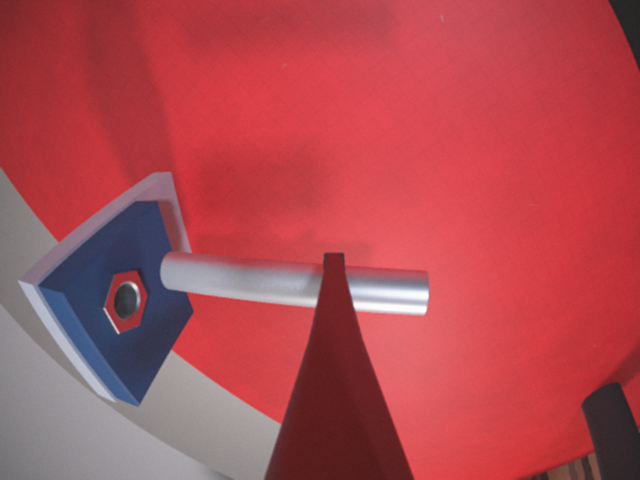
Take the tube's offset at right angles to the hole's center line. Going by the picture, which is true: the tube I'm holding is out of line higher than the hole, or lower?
higher
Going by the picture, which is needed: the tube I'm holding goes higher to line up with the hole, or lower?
lower
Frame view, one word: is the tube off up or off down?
up
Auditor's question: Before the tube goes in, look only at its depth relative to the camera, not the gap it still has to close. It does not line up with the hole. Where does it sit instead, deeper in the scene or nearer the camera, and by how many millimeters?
Nearer the camera, 4.7 mm
